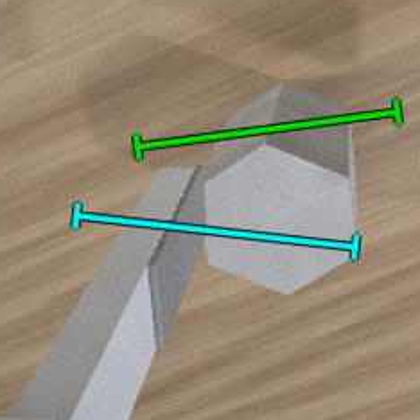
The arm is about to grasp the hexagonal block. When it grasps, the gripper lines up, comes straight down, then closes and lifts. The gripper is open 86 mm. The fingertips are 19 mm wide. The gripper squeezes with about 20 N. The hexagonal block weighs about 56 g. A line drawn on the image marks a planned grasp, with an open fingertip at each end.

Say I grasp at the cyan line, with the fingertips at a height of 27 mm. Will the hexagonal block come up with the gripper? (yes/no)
no
